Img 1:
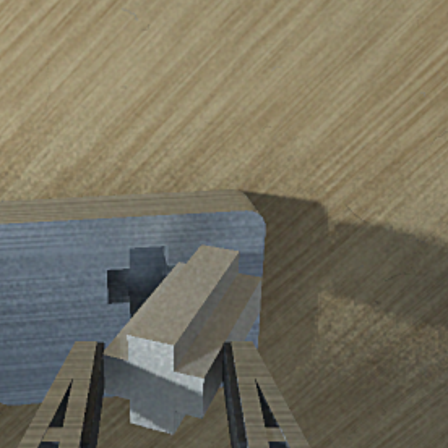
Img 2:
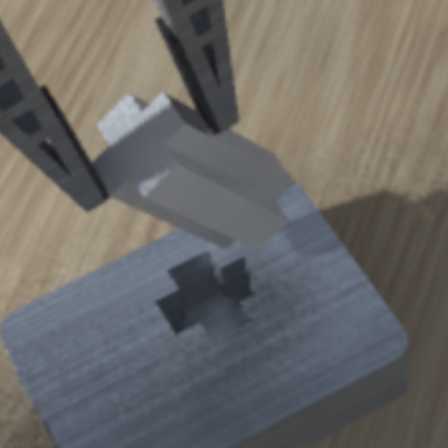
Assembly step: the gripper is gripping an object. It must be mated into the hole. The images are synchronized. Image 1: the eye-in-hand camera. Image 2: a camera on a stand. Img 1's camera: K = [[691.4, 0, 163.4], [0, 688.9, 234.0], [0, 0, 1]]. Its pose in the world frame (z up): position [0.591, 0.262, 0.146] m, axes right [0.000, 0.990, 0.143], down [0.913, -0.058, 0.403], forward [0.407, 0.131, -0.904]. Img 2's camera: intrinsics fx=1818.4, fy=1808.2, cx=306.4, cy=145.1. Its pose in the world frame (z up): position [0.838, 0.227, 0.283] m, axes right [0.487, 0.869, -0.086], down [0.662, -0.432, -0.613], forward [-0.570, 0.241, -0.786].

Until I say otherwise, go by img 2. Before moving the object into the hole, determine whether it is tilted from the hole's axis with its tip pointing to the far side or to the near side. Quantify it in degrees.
Far side, 12°
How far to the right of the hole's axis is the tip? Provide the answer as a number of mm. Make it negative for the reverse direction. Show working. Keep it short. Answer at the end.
Tip at (250, 201), hole at (210, 295)
Gap along the axis ≈ 12.9 mm
Pushed straight in, it lands at (257, 243)
Its miss has a component of 57.6 px right
Scale that way ≈ 5.57 px/mm
Offset = 57.6 / 5.57 = 10.3 mm
=> 10.3
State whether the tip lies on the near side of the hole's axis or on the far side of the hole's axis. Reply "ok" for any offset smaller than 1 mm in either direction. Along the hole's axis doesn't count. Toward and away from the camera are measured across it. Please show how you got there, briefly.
Img 2: tip at (250, 201), hole at (210, 295)
Img 1: tip at (219, 286), hole at (148, 284)
Let g be the gap along the axis, d the offset away from img 2's camera, and s the offset to the right in img 2
s ≈ 10.4 mm
In img 2 it looks 14.4 mm out along the axis: 0.56 g + 0.83 d - 0.02 s = 14.4
In img 1 it looks 4.1 mm out along the axis: 0.48 g - 0.75 d + 0.44 s = 4.1
Solving: g = 12.9 mm, d = 8.9 mm
=> Far side
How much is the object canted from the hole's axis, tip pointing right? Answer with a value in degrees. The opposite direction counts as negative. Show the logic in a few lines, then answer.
Tip at (250, 201)
30 mm back along its center line: (152, 152)
If it were straight, that would be at (229, 93)
The difference has a component of 87.8 px left
At about 6.15 px/mm, that's 87.8 / 6.15 = 14.3 mm
Its tail end leans asin(14.3 / 30) = 28° that way, so its tip points right
=> 28
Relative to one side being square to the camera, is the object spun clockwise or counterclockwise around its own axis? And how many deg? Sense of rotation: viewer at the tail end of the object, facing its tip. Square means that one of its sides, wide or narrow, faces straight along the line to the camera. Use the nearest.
Clockwise, 23°
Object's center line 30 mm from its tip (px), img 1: (161, 370)
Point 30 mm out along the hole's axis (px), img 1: (169, 362)
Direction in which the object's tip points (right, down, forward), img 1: [0.38, -0.40, 0.84]
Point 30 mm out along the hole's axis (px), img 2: (186, 196)
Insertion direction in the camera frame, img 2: [0.09, 0.61, 0.79]
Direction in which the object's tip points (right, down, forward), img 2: [0.50, 0.29, 0.81]
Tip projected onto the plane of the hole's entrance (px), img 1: (206, 258)
